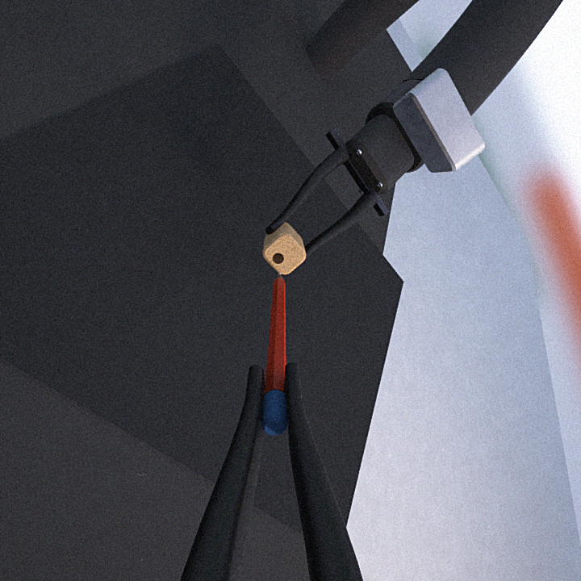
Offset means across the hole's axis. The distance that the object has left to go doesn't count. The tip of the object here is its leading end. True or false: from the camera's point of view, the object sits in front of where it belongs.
False
